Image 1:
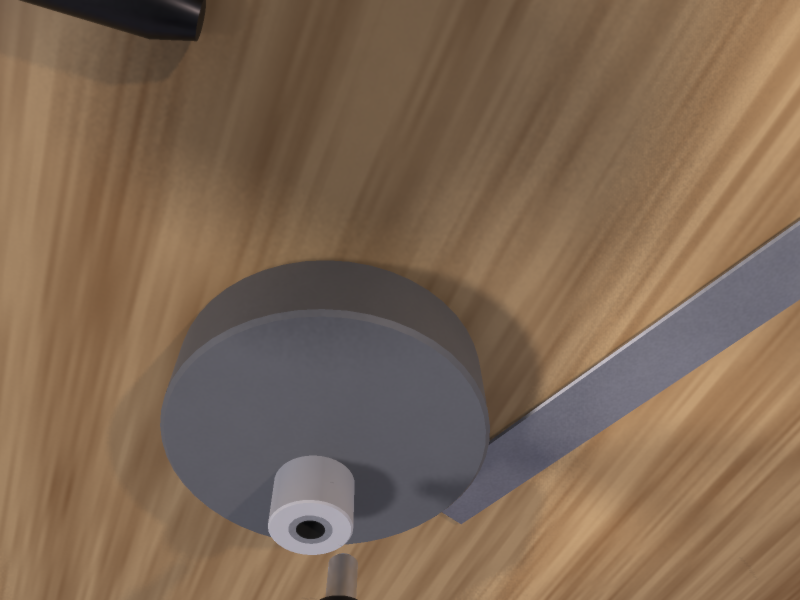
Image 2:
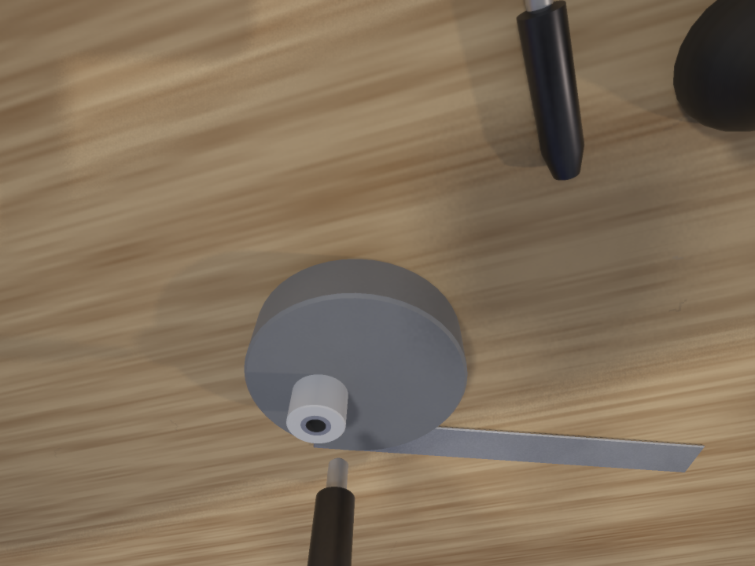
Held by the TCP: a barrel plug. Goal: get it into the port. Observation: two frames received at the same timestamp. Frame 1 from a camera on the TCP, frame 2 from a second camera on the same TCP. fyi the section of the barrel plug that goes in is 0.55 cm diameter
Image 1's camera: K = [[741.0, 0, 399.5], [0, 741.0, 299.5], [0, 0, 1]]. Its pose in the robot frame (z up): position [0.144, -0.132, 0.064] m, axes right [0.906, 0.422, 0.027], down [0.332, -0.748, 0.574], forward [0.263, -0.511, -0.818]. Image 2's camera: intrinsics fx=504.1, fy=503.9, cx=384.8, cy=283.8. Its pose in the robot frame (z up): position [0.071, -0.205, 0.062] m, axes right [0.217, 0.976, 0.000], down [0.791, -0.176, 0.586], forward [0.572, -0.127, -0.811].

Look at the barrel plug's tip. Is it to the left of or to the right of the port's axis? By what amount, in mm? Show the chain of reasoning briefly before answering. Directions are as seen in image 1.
Leading end at [343, 559], port at [310, 529]
Gap along the axis ≈ 9.7 mm
Pushed straight in, it lands at [345, 517]
Its miss has a component of 33.9 px right
Scale that way ≈ 5.02 px/mm
Offset = 33.9 / 5.02 = 6.8 mm
Answer: 6.8 mm right
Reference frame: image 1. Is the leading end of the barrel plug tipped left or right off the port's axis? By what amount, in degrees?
2° right
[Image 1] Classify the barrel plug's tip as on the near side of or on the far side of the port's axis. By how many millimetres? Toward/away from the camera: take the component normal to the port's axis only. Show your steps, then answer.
Image 1: leading end at [343, 559], port at [310, 529]
Image 2: leading end at [338, 462], port at [315, 425]
Let g be the gap along the axis, d the offset away from image 1's camera, and s the offset to the right in image 1
s ≈ 6.8 mm
In image 1 it looks 5.0 mm out along the axis: 0.79 g + 0.61 d - 0.02 s = 5.0
In image 2 it looks 7.6 mm across the axis (right is positive): -0.75 d + 0.66 s = 7.6
Solving: g = 9.7 mm, d = -4.1 mm
Answer: 4.1 mm to the near side
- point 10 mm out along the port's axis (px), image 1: [306, 573]
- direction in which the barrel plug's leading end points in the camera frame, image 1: [0.00, -0.56, 0.83]
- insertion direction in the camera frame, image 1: [-0.03, -0.57, 0.82]
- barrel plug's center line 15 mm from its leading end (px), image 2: [334, 512]
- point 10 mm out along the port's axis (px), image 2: [311, 455]
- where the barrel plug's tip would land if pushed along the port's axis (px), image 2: [341, 433]
